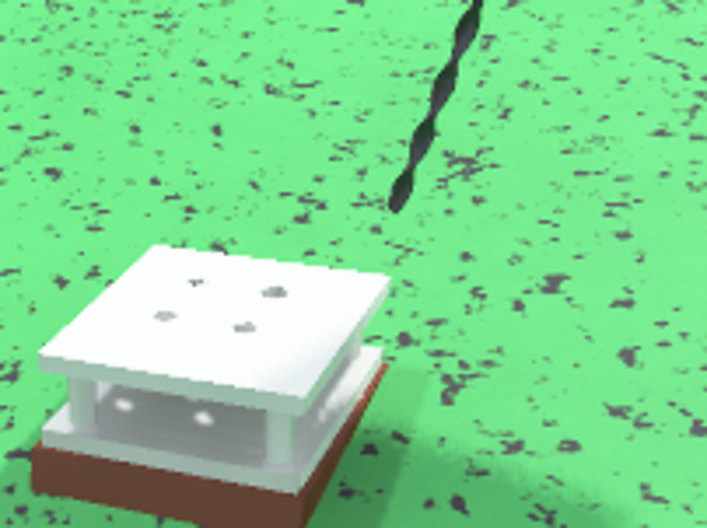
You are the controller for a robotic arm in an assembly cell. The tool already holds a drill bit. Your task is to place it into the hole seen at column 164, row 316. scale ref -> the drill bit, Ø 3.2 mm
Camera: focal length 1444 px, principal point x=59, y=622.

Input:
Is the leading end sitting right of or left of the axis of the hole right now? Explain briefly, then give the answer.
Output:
Leading end at x=393, y=210, hole at x=164, y=316
Gap along the axis ≈ 29.2 mm
Pushed straight in, it lands at x=375, y=387
Its miss has a component of 213.6 px right
Scale that way ≈ 5.91 px/mm
Offset = 213.6 / 5.91 = 36.1 mm
Answer: Right

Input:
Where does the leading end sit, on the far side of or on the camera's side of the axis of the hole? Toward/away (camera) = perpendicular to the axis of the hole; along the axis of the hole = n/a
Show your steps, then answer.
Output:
Leading end at x=393, y=210, hole at x=164, y=316
Gap along the axis ≈ 29.2 mm
Pushed straight in, it lands at x=375, y=387
Its miss has a component of 66.0 px towards the camera
Scale that way ≈ 2.48 px/mm
Offset = 66.0 / 2.48 = 26.6 mm
Answer: Camera's side

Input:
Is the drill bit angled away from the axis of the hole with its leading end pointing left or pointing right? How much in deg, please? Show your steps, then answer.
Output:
Leading end at x=393, y=210
20 mm back along its center line: x=446, y=79
If it were straight, that would be at x=407, y=71
The difference has a component of 39.5 px right
At about 7.23 px/mm, that's 39.5 / 7.23 = 5.5 mm
Its back end leans asin(5.5 / 20) = 16° that way, so its leading end points left
Answer: Left, 16°

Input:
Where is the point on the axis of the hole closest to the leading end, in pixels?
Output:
x=165, y=153

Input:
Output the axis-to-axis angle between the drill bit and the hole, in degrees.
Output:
16°
